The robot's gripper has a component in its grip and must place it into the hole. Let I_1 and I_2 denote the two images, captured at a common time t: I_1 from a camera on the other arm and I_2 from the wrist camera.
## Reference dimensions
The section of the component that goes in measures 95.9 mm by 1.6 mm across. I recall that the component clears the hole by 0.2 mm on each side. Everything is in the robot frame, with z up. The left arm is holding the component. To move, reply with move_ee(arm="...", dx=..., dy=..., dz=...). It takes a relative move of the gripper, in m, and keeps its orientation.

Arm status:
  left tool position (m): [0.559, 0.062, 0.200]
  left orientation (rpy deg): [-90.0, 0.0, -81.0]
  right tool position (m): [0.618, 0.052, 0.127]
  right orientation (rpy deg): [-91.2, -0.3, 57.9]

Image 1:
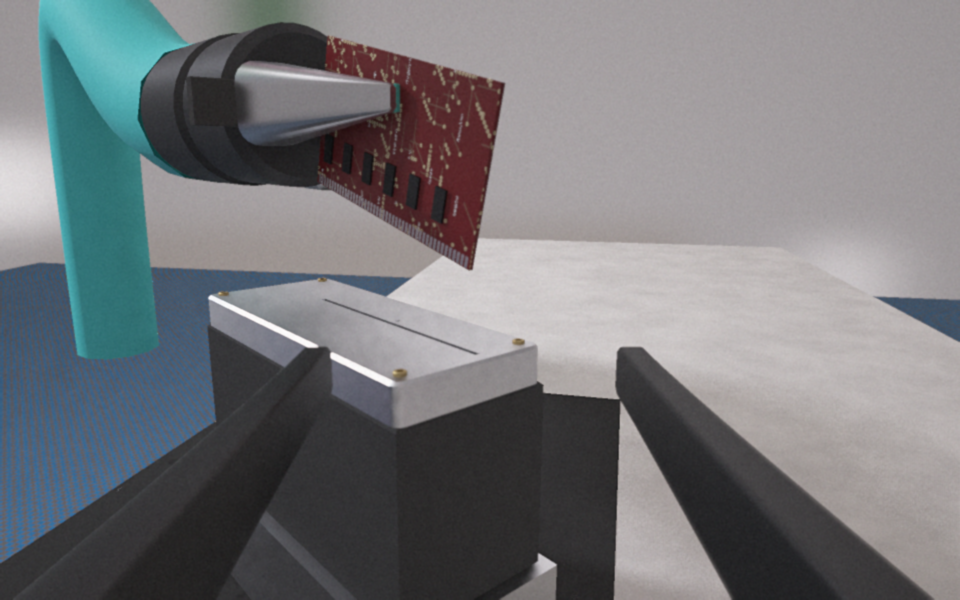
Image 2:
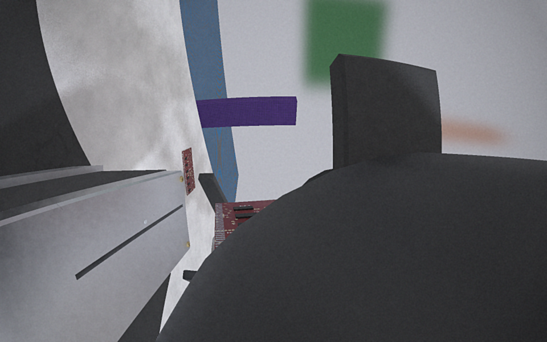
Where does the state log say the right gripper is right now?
[0.618, 0.052, 0.127]
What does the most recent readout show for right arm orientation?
[-91.2, -0.3, 57.9]
